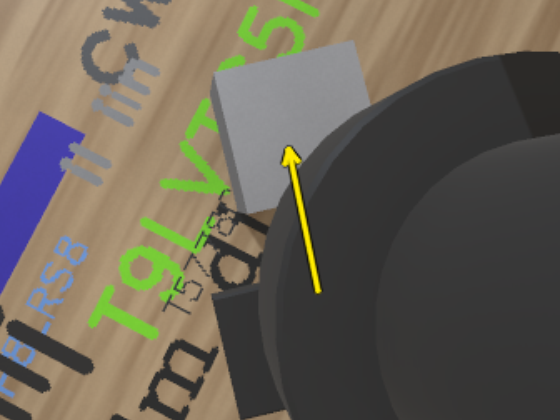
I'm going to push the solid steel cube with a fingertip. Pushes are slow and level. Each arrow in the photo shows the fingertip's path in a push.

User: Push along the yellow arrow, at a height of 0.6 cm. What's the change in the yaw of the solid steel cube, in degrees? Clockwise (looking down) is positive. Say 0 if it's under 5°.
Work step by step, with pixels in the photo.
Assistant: The push goes from (318, 291) to (288, 149).
In the photo, it goes mostly up.
The center of mass is at (290, 132). Projected to the push's height, it's at (285, 136).
The push's line passes through the center of mass.
Pushing up, through the center of mass, slides it with almost no turn.
Answer: 0
